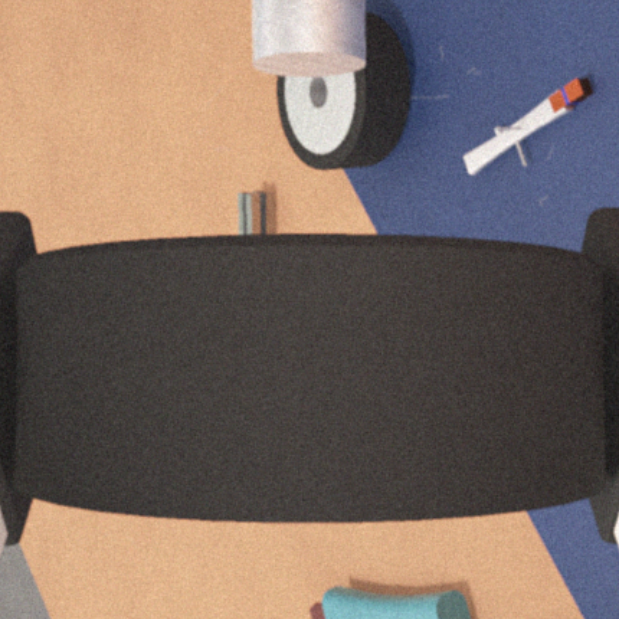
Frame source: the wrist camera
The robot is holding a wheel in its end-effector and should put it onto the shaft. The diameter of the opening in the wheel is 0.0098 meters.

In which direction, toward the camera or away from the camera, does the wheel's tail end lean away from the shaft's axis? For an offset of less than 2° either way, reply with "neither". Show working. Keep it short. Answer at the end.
If it were straight, the wheel would be seen about 89° from end-on
It's seen about 85° from end-on
Its tail end leans 89 - 85 = 4° toward the camera, so its leading end points away from the camera
So: Toward

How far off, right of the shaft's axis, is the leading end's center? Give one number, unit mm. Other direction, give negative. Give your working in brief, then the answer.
Leading end at [309, 268], shaft at [308, 64]
Gap along the axis ≈ 17.1 mm
Pushed straight on, it lands at [308, 64]
Its miss has a component of 0.3 px left
Scale that way ≈ 11.89 px/mm
Offset = 0.3 / 11.89 = 0.0 mm
So: 0.0

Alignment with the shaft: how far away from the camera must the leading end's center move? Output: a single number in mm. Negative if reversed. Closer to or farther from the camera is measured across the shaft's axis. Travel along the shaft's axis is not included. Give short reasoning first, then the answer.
Leading end at [309, 268], shaft at [308, 64]
Gap along the axis ≈ 17.1 mm
Pushed straight on, it lands at [308, 64]
Its miss has a component of 0.3 px toward the camera
Scale that way ≈ 2.68 px/mm
Offset = 0.3 / 2.68 = 0.1 mm
So: +0.1

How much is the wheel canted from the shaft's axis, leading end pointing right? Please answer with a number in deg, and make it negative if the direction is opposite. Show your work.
Leading end at [309, 268]
10 mm back along its center line: [309, 386]
If it were straight, that would be at [310, 385]
The difference has a component of 0.5 px left
At about 11.79 px/mm, that's 0.5 / 11.79 = 0.0 mm
Its tail end leans asin(0.0 / 10) = 0° that way
So: 0
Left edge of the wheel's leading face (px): [30, 268]
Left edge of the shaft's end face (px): [252, 65]
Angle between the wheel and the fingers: 51°
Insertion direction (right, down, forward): [-0.01, -1.00, -0.04]
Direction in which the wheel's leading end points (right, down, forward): [0.00, -1.00, 0.04]
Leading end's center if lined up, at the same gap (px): [309, 268]
